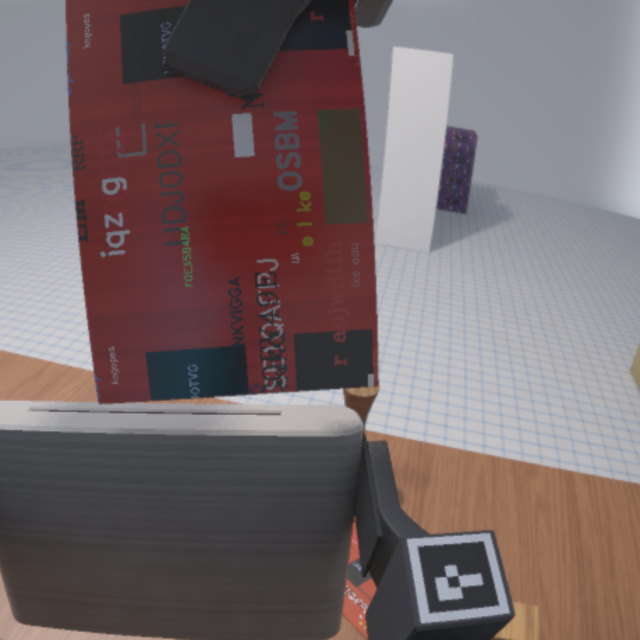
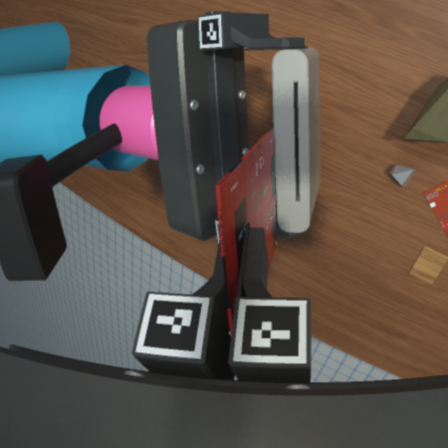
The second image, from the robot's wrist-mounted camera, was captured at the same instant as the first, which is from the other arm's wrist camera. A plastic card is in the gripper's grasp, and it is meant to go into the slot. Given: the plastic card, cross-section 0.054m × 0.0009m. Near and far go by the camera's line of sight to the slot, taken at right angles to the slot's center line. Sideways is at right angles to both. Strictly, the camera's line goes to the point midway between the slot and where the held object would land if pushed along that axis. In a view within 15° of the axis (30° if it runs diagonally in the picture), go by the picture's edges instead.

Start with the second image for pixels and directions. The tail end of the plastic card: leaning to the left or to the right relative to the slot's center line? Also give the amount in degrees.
1° right
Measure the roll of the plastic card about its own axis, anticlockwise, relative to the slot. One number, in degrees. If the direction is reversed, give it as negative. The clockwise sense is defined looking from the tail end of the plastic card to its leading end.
0
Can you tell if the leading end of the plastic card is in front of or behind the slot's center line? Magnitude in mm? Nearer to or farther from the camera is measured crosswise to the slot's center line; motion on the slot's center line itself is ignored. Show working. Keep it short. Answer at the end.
The second image: leading end at (273, 188), slot at (296, 144)
The first image: leading end at (236, 395), slot at (151, 411)
Let g be the gap along the axis, d the offset away from the second image's camera, and s the offset to the right in the second image
s ≈ 0.5 mm
In the second image it looks 21.8 mm out along the axis: 0.3 g + 0.95 d = 21.8
In the first image it looks 1.9 mm out along the axis: 0.93 g - 0.23 d + 0.28 s = 1.9
Solving: g = 7.0 mm, d = 20.7 mm
Final answer: 20.7 mm behind
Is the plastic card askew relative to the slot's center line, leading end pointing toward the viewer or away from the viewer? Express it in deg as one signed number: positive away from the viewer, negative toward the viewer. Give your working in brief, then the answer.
If it were straight, the plastic card would be seen about 24° from end-on
It's seen about 19° from end-on
Its tail end leans 24 - 19 = 5° toward the viewer, so its leading end points away from the viewer
Final answer: 5
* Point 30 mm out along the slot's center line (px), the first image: (144, 269)
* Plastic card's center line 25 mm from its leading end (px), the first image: (226, 262)
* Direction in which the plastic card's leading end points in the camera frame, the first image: [0.07, 0.97, 0.25]
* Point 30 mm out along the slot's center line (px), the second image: (284, 165)
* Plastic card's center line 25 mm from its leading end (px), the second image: (265, 207)
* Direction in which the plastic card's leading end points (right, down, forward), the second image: [0.05, -0.27, 0.96]
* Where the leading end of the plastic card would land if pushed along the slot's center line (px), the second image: (276, 183)
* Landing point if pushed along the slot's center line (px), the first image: (236, 430)
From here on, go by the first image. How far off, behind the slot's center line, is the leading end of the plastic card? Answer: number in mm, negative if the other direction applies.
-11.5
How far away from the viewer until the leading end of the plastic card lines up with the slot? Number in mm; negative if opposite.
11.5
